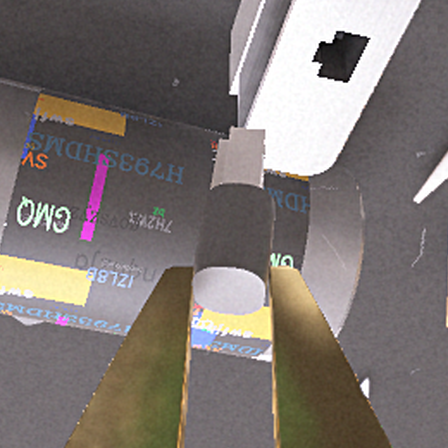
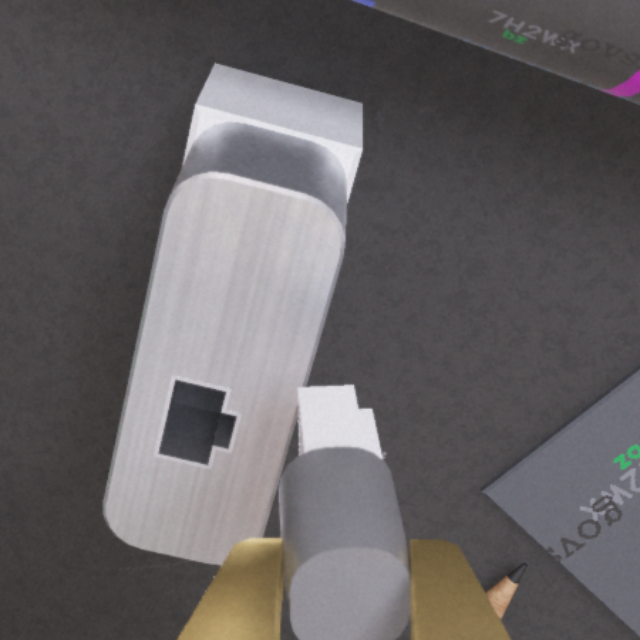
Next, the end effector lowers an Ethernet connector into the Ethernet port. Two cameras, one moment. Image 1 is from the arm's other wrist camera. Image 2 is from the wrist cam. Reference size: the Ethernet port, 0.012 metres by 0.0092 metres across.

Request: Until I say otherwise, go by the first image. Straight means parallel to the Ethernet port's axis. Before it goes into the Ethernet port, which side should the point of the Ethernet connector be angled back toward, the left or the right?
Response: It should be angled back toward the left.
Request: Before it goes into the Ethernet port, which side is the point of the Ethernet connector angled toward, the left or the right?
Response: It's angled toward the right.
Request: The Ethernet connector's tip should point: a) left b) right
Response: a
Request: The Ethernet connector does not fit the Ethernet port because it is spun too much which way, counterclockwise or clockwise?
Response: counterclockwise
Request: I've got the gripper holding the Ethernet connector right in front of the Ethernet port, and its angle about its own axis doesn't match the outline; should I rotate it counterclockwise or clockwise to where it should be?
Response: Rotate it 15° clockwise.
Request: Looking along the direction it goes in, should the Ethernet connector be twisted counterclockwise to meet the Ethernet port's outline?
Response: No.
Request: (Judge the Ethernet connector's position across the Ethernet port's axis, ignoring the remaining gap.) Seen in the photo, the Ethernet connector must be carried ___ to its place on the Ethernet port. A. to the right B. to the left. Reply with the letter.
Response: A
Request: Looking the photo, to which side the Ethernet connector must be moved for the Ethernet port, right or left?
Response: Right
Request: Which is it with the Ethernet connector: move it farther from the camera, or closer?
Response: Move it closer to the camera, 7 mm.
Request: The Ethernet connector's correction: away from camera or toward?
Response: Toward the camera.
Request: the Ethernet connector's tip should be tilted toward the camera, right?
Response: yes
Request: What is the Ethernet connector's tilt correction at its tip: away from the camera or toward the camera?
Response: The tip needs 2° toward the camera.
